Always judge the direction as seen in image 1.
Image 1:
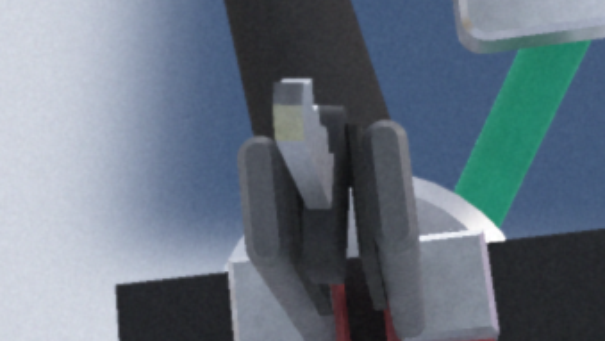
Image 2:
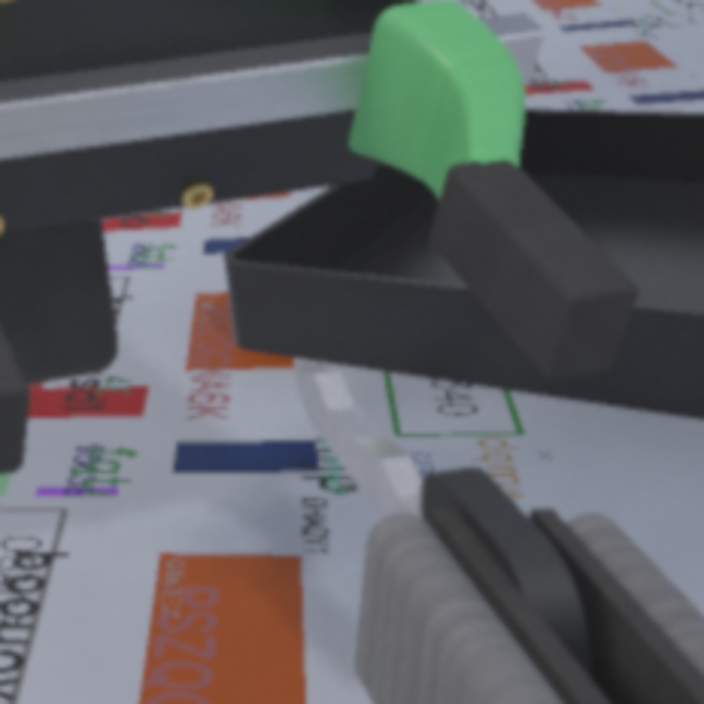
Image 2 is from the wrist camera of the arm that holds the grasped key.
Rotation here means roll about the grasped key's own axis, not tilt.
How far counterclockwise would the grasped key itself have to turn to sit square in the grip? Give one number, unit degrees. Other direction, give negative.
9
